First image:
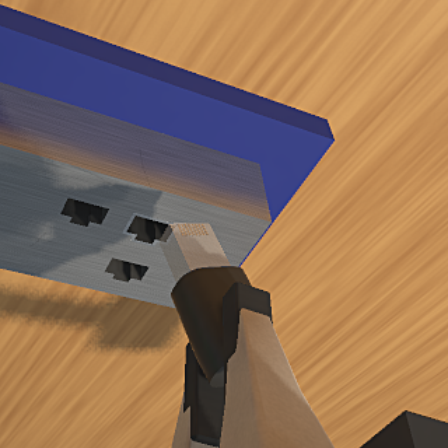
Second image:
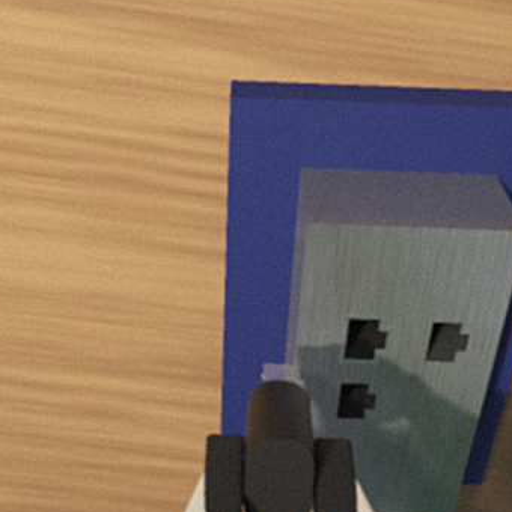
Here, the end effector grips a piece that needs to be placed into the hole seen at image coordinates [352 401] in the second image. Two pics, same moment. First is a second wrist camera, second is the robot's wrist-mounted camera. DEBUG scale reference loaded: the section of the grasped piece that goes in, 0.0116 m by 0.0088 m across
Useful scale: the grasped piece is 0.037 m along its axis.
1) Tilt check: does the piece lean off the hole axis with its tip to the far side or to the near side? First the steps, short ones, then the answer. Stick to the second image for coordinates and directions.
If it were straight, the piece would be seen about 44° from end-on
It's seen about 25° from end-on
Its tail end leans 44 - 25 = 19° to the near side, so its tip points to the far side
Final answer: Far side
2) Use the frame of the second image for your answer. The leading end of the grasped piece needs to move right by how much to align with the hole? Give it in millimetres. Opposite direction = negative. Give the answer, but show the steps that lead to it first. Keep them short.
Tip at (277, 389), hole at (352, 401)
Gap along the axis ≈ 17.7 mm
Pushed straight in, it lands at (276, 334)
Its miss has a component of 69.8 px left
Scale that way ≈ 4.21 px/mm
Offset = 69.8 / 4.21 = 16.6 mm
Final answer: +16.6
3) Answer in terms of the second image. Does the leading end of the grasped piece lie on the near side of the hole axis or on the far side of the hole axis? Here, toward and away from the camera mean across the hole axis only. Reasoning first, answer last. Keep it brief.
The second image: tip at (277, 389), hole at (352, 401)
The first image: tip at (183, 231), hole at (84, 211)
Let g be the gap along the axis, d the offset away from the second image's camera, and s the offset to the right in the second image
s ≈ -16.6 mm
In the second image it looks -4.2 mm out along the axis: 0.71 g + 0.7 d + 0.04 s = -4.2
In the first image it looks 24.5 mm across the axis (right is positive): -1.0 d - 0.1 s = 24.5
Solving: g = 17.5 mm, d = -22.8 mm
Final answer: Near side
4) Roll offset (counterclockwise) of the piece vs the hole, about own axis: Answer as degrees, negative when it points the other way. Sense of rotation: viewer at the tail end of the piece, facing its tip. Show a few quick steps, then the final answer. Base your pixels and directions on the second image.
Across its tip, its midline runs from (257, 388) to (298, 390)
Matched to the hole, that would run from (257, 388) to (298, 390)
So it's rolled about 0°
Final answer: 0
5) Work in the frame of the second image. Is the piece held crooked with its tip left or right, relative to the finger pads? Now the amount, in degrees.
2° right
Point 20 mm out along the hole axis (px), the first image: (78, 269)
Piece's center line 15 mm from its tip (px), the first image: (207, 281)
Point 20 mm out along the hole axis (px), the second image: (362, 467)
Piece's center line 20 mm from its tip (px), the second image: (278, 436)
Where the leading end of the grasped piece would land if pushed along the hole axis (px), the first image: (181, 182)
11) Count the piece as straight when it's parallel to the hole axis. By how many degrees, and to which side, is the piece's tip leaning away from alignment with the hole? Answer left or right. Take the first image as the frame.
19 degrees, left
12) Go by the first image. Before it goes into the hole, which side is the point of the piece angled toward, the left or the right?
It's angled toward the left.
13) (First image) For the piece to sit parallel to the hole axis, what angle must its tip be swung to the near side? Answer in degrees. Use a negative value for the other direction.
-5
